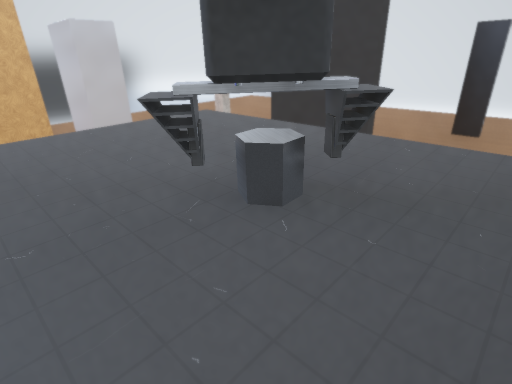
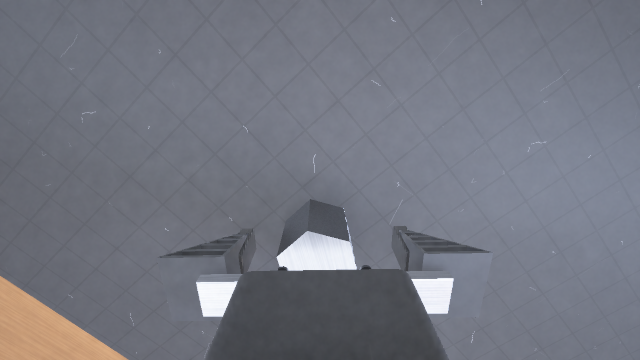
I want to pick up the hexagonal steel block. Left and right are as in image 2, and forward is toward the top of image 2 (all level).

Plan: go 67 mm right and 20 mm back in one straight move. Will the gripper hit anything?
Yes.
